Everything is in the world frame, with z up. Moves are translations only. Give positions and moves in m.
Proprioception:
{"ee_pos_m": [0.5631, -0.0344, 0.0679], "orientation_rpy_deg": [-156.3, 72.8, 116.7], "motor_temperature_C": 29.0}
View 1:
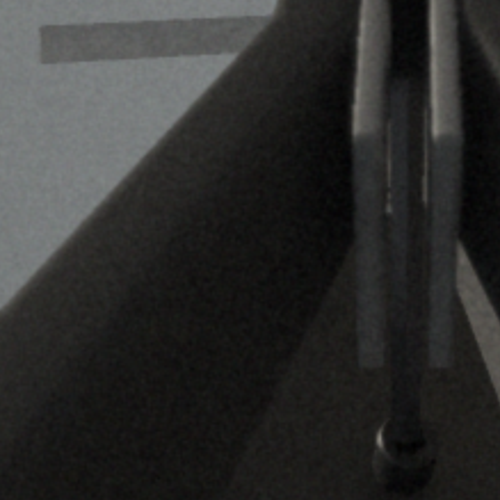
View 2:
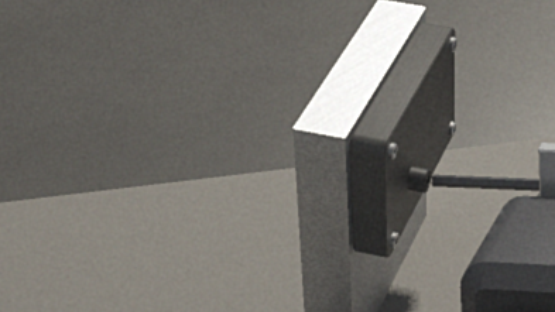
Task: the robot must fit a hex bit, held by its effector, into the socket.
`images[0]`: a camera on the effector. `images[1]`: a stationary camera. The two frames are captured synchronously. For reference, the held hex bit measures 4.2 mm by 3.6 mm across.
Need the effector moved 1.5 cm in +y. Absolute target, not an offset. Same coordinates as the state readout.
[0.5631, -0.0194, 0.0679]
